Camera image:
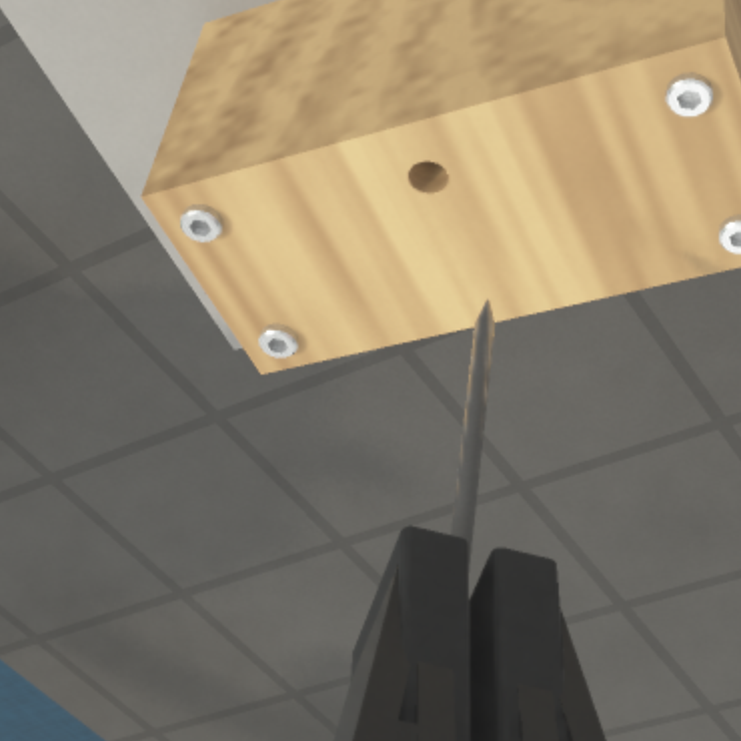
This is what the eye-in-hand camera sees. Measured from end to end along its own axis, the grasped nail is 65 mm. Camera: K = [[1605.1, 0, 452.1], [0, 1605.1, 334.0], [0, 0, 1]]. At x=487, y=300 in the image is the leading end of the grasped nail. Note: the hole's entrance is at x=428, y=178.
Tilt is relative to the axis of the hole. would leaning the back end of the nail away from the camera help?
no
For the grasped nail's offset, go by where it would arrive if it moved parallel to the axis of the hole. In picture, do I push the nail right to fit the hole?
No
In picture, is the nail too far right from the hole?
Yes
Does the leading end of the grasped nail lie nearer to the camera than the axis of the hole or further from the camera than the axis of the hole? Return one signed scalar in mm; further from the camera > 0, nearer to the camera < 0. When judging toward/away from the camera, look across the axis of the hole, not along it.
-3
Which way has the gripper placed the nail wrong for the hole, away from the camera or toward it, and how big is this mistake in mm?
Toward the camera, 3 mm.
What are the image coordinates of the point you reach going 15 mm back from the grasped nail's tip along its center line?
x=474, y=420
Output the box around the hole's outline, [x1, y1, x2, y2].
[408, 162, 448, 193]
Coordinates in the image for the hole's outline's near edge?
x=430, y=162
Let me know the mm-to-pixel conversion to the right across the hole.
8.7
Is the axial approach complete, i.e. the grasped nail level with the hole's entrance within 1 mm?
No
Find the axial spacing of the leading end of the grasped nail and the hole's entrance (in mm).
22
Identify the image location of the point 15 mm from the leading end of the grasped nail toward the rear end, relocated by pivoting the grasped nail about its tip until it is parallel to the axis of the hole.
x=475, y=405
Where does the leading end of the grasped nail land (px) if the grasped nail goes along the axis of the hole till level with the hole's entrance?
x=503, y=167
